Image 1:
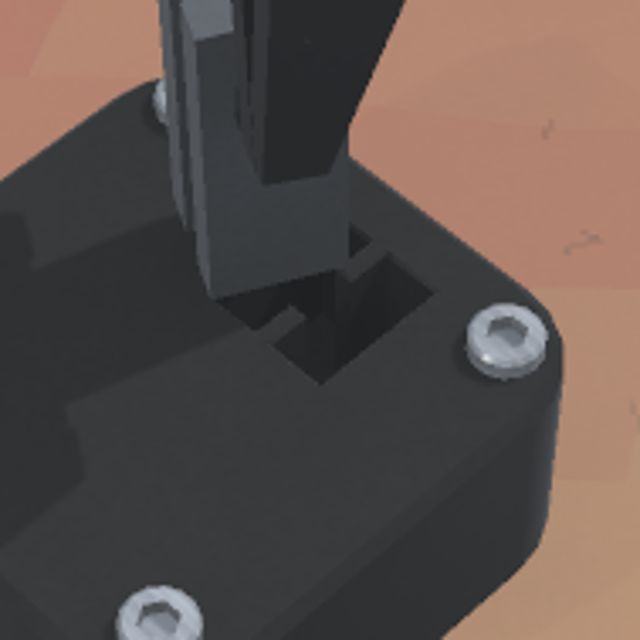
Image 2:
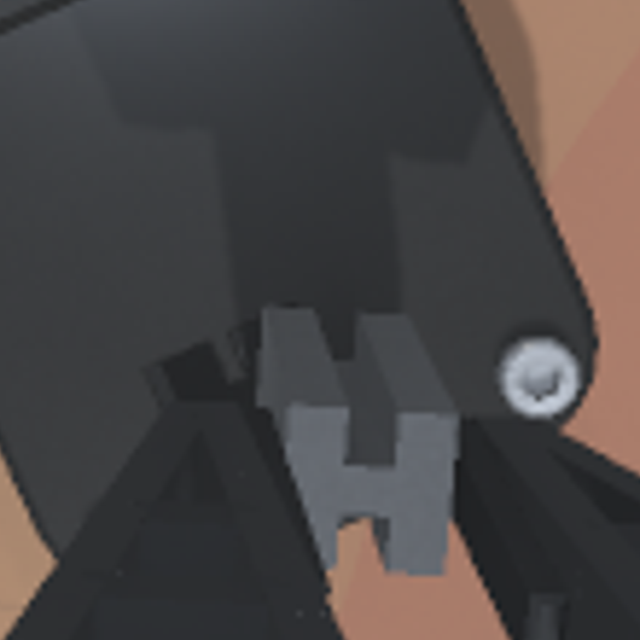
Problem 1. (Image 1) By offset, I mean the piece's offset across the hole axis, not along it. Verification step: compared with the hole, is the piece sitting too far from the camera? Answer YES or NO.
YES
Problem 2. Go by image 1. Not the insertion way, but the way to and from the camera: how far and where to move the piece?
4.2 mm closer to the camera
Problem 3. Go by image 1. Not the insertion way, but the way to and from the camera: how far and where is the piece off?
4.2 mm too far from the camera
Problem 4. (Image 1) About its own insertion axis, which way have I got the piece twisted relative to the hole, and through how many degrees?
Clockwise, through 27 degrees.
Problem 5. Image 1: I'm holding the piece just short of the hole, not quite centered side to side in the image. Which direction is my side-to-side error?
Leftward.
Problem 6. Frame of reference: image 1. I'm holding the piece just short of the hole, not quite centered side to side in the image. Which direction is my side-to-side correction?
Rightward.
